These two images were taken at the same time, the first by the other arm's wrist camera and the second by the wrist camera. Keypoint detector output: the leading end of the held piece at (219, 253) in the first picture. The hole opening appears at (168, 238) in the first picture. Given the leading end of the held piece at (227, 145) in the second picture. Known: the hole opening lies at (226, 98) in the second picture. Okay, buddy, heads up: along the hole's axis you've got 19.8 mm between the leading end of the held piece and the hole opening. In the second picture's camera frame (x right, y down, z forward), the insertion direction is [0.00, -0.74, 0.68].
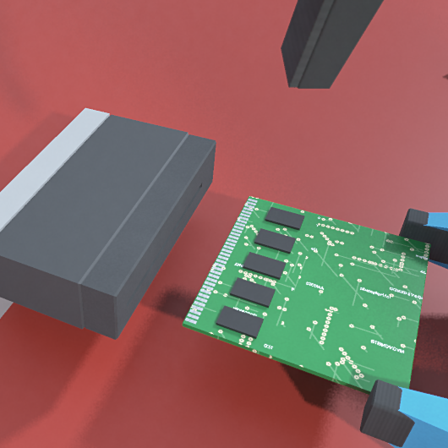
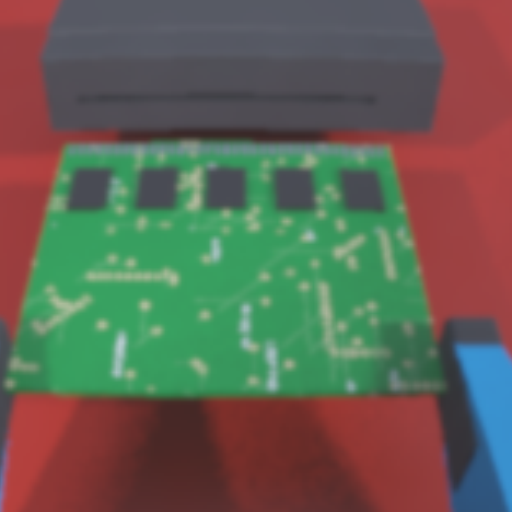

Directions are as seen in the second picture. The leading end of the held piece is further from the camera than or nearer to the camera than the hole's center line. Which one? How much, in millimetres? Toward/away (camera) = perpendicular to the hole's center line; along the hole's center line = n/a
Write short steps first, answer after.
The second picture: leading end at (227, 145), hole at (226, 98)
The first picture: leading end at (219, 253), hole at (168, 238)
Let g be the gap along the axis, d the offset away from the second picture's camera, and s the offset to the right in the second picture
s ≈ 0.1 mm
In the second picture it looks 10.6 mm out along the axis: 0.53 g + 0.85 d = 10.6
In the first picture it looks 19.1 mm out along the axis: 0.96 g + 0.18 d + 0.19 s = 19.1
Solving: g = 19.9 mm, d = 0.1 mm
Answer: further, 0.1 mm
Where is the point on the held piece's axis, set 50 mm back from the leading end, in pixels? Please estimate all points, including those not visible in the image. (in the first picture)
(363, 298)
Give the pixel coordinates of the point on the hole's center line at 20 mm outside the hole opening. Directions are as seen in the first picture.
(219, 253)
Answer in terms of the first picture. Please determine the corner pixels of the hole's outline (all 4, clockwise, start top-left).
(201, 183), (201, 187), (128, 305), (128, 301)
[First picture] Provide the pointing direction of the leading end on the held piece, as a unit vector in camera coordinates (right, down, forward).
[-0.89, -0.27, 0.38]
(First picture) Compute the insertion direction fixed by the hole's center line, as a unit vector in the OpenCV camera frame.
[-0.89, -0.26, 0.38]
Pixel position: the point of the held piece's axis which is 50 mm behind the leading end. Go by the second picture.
(225, 314)
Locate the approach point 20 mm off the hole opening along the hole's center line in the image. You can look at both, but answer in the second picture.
(226, 145)
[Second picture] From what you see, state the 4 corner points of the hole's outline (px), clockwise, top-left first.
(80, 96), (373, 96), (372, 104), (81, 104)
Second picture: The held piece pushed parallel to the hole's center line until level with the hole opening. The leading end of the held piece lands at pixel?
(227, 98)
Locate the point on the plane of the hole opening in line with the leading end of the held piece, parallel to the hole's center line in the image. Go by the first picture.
(168, 238)
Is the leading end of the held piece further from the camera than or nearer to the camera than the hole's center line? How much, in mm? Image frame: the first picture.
further, 0.1 mm
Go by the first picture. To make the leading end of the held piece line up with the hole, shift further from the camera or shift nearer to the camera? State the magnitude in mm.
nearer, 0.1 mm
